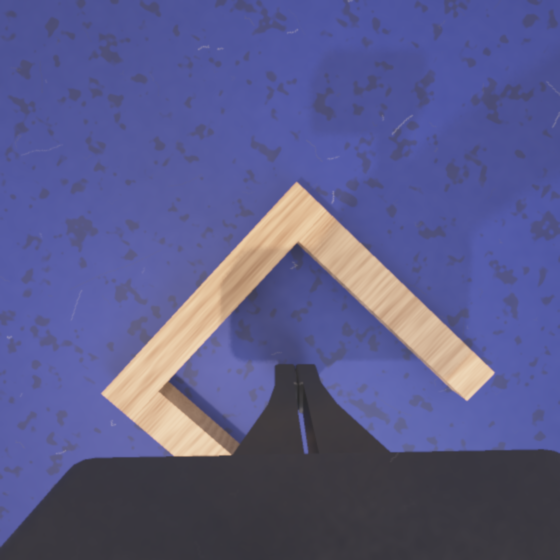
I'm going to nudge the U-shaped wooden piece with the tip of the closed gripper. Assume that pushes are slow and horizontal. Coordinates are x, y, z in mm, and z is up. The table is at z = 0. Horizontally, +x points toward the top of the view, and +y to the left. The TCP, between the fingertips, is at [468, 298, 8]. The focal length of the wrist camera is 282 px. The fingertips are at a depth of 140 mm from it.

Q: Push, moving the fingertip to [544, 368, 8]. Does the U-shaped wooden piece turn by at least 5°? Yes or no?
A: No
